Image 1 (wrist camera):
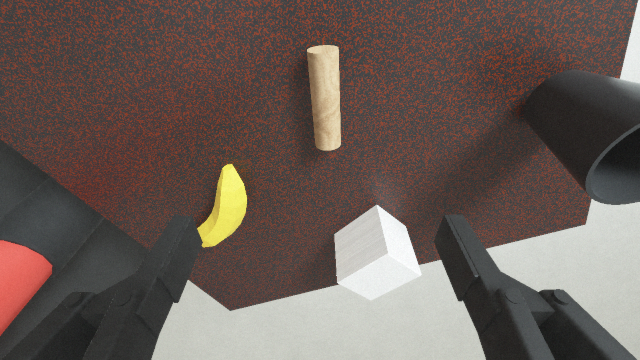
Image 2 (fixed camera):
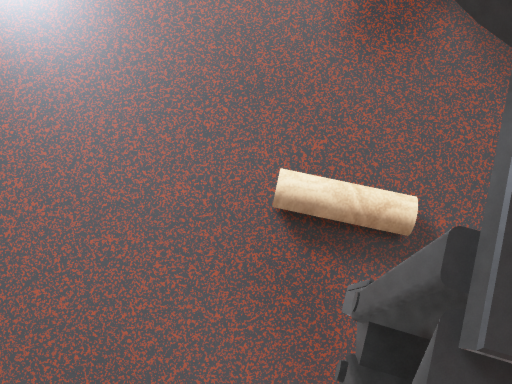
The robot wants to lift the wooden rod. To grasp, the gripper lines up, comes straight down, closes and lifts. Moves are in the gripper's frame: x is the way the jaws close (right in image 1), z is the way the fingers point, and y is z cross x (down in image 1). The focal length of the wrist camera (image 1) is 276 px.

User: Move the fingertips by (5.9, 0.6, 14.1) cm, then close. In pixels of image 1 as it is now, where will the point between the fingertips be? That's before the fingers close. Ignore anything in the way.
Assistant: (387, 106)

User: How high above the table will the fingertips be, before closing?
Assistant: 0.3 cm

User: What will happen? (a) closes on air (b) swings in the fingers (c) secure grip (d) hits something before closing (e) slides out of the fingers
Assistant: d

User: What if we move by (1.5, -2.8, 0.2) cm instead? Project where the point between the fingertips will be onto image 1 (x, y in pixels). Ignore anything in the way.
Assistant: (357, 175)

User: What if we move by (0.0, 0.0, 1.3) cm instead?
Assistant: (318, 207)

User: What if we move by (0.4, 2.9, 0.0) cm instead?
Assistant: (327, 267)

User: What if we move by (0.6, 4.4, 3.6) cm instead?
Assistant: (328, 231)
